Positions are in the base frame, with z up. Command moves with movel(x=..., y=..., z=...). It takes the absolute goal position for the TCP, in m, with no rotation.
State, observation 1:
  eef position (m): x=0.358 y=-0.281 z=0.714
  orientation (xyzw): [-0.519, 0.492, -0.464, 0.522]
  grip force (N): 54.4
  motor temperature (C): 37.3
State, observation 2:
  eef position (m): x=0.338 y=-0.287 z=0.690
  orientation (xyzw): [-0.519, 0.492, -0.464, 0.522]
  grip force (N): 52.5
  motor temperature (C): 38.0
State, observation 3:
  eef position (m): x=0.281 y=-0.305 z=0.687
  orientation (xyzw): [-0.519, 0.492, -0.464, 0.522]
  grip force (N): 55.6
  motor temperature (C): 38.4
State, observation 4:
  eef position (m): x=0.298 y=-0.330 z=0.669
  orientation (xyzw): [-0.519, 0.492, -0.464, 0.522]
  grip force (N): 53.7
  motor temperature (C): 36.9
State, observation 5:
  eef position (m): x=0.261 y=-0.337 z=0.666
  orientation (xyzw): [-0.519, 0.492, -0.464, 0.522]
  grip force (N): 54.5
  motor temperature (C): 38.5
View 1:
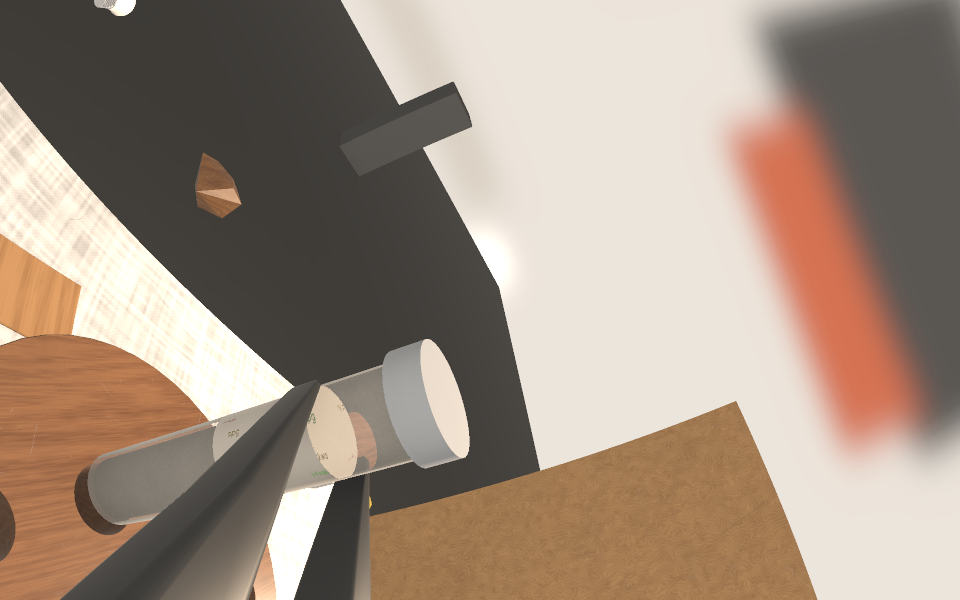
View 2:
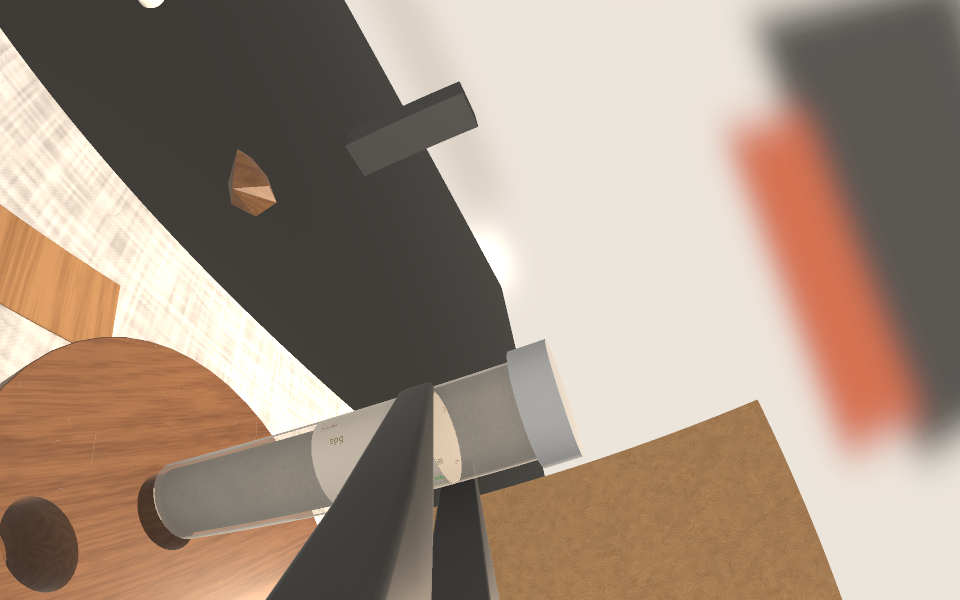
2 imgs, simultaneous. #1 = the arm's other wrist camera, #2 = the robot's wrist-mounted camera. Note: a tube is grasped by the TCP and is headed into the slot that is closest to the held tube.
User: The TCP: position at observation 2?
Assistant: x=0.338 y=-0.287 z=0.690

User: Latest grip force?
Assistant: 54.5 N

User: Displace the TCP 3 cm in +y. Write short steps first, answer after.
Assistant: Now at x=0.261 y=-0.337 z=0.666
Move by x=0.000 y=0.030 z=0.000
x: 0.261 + 0.000 = 0.261
y: -0.337 + 0.030 = -0.307
z: 0.666 + 0.000 = 0.666
Answer: movel(x=0.261, y=-0.307, z=0.666)

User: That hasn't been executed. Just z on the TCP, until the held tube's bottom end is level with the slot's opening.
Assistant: movel(x=0.261, y=-0.337, z=0.659)
